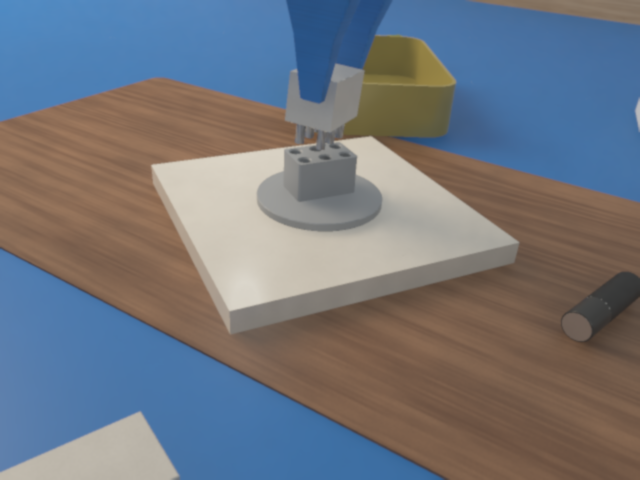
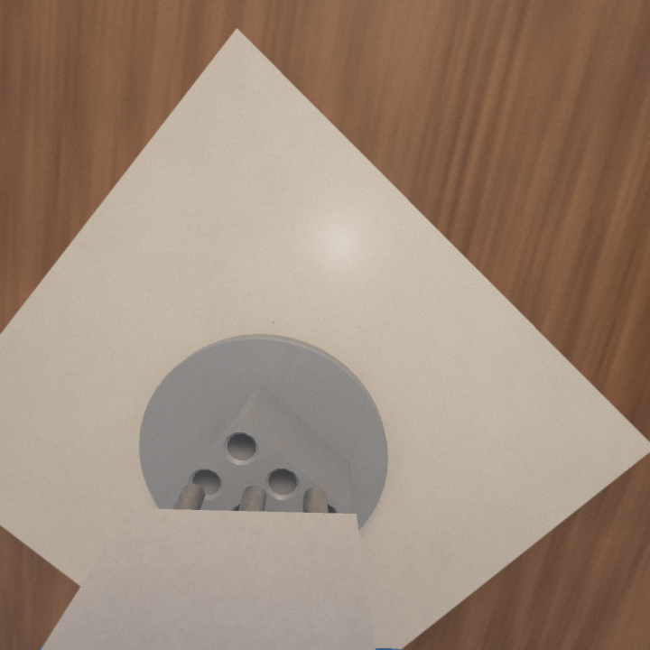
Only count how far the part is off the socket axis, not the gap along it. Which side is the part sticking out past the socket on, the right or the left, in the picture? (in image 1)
left

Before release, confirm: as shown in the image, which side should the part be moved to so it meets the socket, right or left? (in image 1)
Right

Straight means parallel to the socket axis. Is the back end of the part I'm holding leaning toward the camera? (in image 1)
No.

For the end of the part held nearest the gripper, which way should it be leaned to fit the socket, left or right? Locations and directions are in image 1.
left

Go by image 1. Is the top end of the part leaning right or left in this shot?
Right.

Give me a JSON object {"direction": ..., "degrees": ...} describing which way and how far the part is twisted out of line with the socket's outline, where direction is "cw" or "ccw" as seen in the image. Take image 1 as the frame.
{"direction": "ccw", "degrees": 40}
